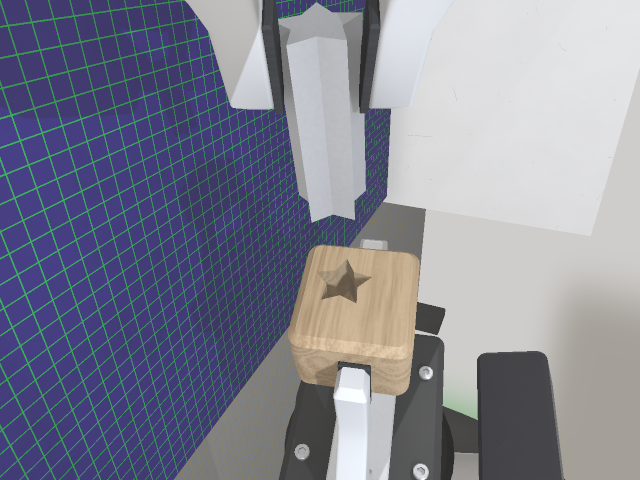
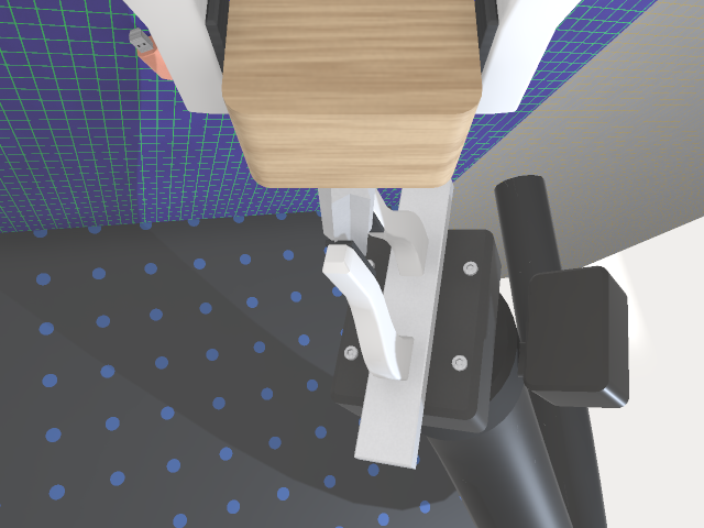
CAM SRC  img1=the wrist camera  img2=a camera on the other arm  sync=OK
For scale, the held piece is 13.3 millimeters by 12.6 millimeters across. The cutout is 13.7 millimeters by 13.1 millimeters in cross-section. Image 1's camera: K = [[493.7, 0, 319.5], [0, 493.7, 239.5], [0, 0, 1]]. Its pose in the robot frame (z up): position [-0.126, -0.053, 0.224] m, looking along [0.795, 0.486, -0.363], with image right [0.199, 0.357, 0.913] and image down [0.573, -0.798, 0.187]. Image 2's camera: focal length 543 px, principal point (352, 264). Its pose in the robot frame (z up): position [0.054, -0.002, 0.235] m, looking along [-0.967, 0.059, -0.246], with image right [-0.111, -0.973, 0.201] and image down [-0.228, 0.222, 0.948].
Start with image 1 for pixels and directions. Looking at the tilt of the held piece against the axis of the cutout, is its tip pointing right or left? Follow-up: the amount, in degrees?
0.0 degrees
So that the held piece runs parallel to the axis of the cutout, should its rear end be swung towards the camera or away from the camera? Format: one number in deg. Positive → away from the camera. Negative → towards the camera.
0.0
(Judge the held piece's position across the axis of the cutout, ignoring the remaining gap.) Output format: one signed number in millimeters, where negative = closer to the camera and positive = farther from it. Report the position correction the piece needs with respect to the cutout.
1.5
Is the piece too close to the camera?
Yes.
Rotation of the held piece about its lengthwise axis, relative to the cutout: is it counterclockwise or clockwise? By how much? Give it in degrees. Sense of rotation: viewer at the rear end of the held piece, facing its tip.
Counterclockwise, 11.0 degrees
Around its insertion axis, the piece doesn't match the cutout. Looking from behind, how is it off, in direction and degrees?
Counter-clockwise by 11.0°
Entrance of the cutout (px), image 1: (342, 281)
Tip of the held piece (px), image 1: (332, 200)
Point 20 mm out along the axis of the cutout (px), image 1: (337, 225)
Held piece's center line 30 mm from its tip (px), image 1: (319, 57)
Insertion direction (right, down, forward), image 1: [0.08, 0.66, 0.75]
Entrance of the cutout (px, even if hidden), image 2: (336, 93)
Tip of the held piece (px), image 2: (347, 177)
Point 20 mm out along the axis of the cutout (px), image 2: (339, 156)
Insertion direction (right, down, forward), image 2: [0.00, -0.32, -0.95]
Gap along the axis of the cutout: 29.1 mm
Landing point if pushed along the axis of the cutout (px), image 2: (346, 91)
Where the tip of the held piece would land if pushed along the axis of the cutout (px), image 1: (340, 287)
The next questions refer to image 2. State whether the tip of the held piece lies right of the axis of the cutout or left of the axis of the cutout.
Right
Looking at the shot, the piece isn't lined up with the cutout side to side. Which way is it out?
Right
